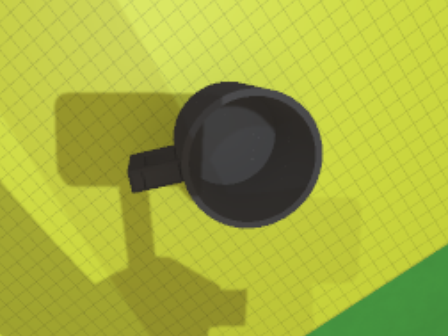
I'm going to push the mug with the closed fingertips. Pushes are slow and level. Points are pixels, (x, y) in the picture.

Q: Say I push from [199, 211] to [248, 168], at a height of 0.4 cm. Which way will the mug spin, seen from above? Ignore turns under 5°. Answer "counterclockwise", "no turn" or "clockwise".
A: counterclockwise
